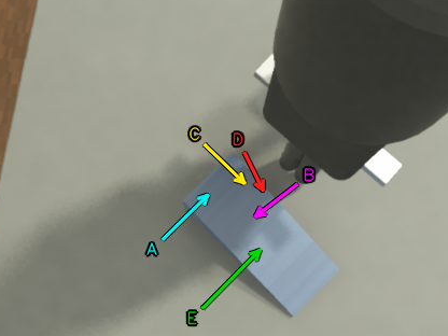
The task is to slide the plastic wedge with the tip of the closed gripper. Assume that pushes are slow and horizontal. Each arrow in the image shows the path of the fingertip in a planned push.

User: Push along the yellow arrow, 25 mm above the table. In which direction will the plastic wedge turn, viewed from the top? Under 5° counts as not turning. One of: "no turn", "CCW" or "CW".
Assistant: CW
